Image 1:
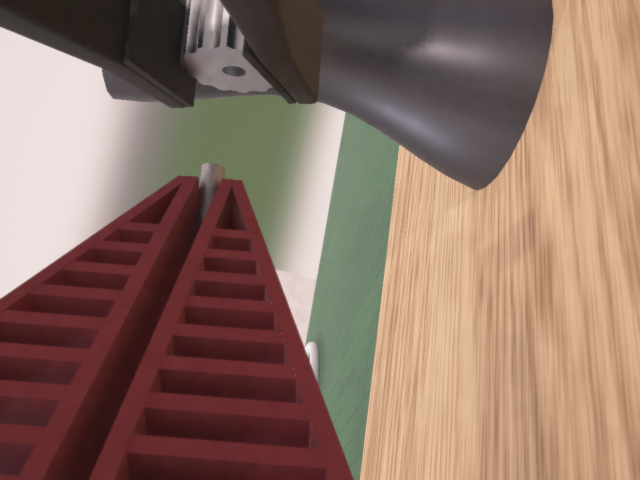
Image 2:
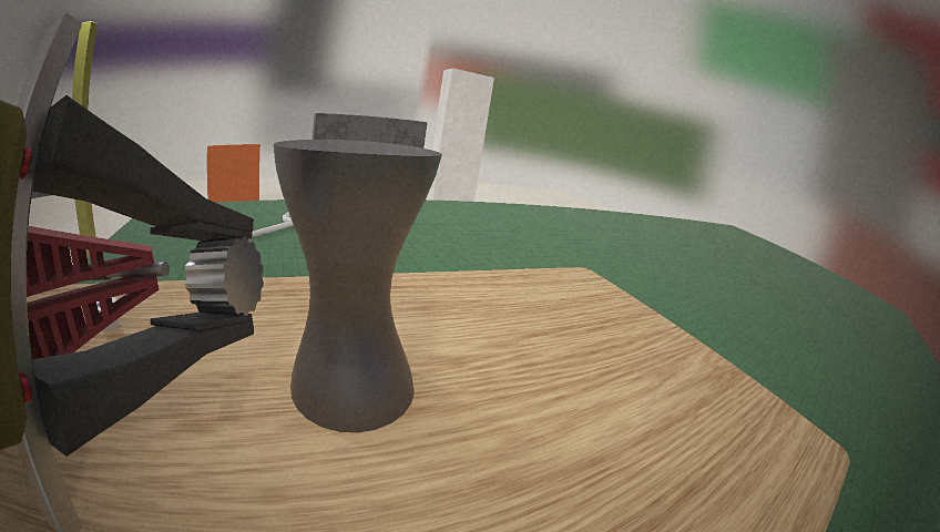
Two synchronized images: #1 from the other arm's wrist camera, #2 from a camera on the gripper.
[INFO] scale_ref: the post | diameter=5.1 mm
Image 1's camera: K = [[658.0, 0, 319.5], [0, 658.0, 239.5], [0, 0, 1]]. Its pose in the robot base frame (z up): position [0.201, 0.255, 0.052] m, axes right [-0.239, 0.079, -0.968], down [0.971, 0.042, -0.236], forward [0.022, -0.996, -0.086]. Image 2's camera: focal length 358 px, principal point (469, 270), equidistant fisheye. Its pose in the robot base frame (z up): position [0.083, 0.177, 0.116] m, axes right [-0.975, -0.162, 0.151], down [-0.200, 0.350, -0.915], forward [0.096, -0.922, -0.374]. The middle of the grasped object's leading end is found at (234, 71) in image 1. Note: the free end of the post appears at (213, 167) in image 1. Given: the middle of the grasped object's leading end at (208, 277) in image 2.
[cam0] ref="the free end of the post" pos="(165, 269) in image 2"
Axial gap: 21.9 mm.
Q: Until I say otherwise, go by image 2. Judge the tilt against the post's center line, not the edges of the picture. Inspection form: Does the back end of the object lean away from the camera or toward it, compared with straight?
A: The back end leans 3° toward the camera.

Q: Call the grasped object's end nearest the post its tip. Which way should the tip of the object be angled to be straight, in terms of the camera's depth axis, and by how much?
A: Toward the camera, 3°
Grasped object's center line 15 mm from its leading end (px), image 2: (244, 276)

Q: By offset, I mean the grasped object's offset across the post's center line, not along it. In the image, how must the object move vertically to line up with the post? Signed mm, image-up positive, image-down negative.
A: +3.1 mm
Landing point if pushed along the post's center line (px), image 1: (223, 163)
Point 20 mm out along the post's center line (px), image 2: (206, 267)

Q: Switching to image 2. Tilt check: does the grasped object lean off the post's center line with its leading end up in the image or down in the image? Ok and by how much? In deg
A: 0 degrees

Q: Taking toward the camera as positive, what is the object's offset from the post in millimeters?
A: 2.0 mm

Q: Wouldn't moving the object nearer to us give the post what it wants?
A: No
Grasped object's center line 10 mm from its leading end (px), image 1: (238, 29)
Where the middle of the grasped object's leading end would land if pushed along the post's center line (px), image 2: (162, 278)
